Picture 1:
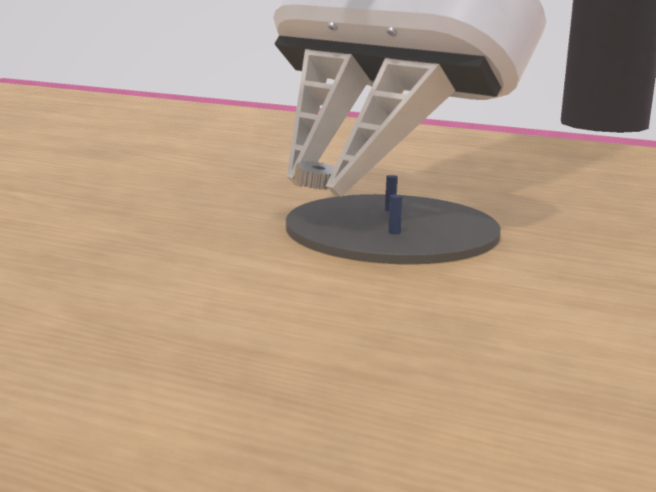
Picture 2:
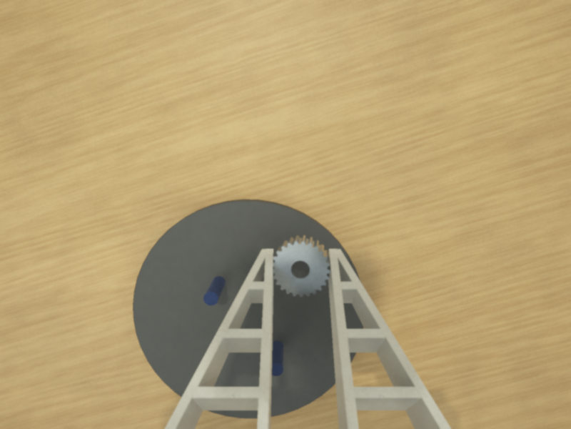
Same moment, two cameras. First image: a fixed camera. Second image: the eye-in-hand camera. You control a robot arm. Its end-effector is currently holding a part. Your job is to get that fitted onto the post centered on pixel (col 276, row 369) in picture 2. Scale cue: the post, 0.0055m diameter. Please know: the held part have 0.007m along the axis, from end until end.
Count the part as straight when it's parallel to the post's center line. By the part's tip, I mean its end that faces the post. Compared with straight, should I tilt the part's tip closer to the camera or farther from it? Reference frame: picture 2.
Farther from the camera.

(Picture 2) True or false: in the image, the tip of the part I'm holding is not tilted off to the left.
True

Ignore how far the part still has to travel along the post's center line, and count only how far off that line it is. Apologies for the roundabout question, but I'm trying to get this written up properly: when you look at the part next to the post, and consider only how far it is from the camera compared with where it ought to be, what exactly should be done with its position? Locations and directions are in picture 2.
Move it farther from the camera

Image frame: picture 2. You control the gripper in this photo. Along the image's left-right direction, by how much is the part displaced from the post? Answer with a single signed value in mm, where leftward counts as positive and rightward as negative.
-10.3 mm
